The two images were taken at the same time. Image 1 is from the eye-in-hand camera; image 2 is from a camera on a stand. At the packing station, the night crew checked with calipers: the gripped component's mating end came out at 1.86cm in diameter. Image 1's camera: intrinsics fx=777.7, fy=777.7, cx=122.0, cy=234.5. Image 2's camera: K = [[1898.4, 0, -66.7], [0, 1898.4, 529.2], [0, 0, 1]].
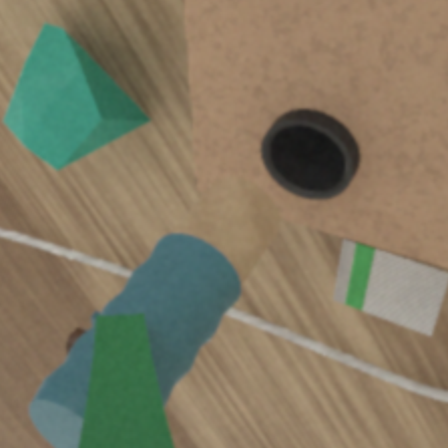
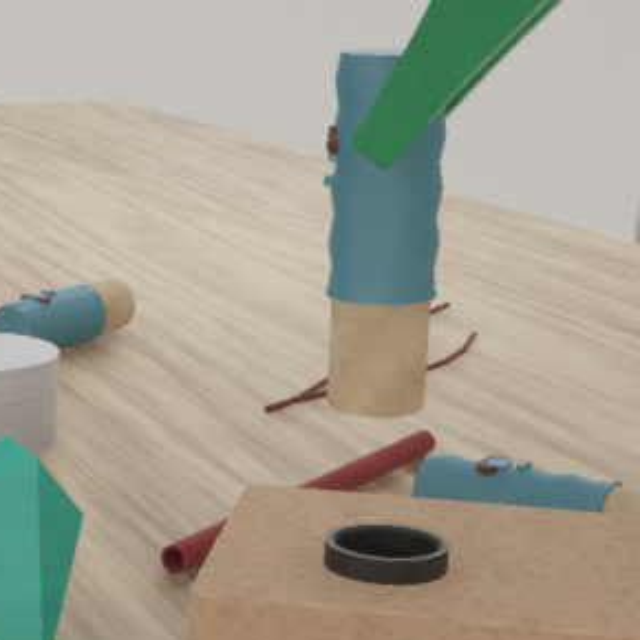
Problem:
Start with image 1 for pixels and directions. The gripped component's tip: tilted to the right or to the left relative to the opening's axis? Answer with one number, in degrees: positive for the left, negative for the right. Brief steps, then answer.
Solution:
Tip at [243, 209]
50 mm back along its center line: [124, 367]
If it were straight, that would be at [129, 369]
The difference has a component of 4.7 px to the left
At about 5.32 px/mm, that's 4.7 / 5.32 = 0.9 mm
Its back end leans asin(0.9 / 50) = 1° that way, so its tip points to the right
=> -1
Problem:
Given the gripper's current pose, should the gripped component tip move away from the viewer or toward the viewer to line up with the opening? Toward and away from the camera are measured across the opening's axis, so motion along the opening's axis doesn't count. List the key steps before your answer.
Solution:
Image 1: tip at [243, 209], opening at [305, 161]
Image 2: tip at [375, 406], opening at [386, 541]
Let g be the gap along the axis, d the offset away from image 1's camera, and s the offset to the right in image 1
s ≈ -5.5 mm
In image 1 it looks 16.2 mm out along the axis: 0.67 g + 0.74 d + 0.02 s = 16.2
In image 2 it looks 25.9 mm out along the axis: 0.95 g - 0.27 d - 0.14 s = 25.9
Solving: g = 26.0 mm, d = -1.5 mm
=> away
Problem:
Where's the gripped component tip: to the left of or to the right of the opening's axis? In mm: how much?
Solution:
left, 5.5 mm
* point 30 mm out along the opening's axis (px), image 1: [253, 237]
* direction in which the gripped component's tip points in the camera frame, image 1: [0.54, -0.62, 0.57]
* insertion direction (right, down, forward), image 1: [0.52, -0.63, 0.58]
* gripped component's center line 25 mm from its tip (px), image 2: [381, 279]
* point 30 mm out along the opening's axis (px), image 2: [397, 392]
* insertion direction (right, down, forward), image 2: [0.00, 0.95, 0.31]
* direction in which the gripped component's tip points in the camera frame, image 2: [0.02, 0.95, 0.30]
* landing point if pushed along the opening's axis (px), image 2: [366, 533]
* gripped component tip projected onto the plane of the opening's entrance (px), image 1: [289, 144]
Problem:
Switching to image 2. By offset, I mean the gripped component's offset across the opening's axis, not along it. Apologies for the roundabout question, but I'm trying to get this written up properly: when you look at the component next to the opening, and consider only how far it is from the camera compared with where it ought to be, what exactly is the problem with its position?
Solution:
It's too far from the camera
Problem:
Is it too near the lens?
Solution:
No
